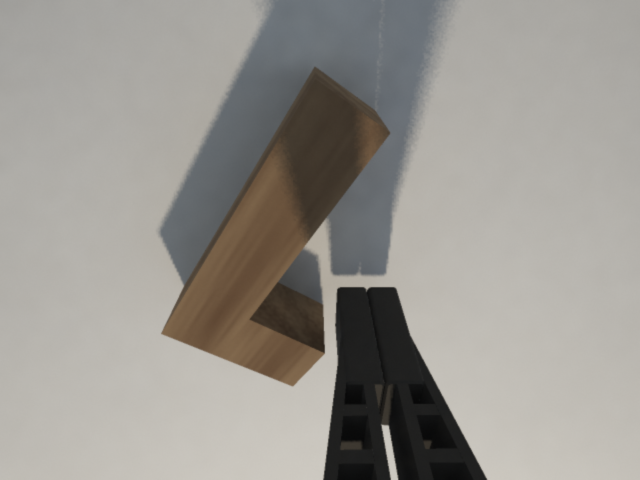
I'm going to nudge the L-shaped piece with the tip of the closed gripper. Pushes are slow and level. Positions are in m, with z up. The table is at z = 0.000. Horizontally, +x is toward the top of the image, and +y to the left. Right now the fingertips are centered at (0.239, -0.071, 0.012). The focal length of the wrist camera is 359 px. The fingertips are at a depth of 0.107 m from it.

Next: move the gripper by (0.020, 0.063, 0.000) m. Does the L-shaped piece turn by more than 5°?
Yes

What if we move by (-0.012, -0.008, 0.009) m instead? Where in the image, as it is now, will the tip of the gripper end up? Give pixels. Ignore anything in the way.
(394, 357)

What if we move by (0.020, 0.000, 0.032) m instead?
(391, 340)

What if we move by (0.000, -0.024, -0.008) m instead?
(436, 288)
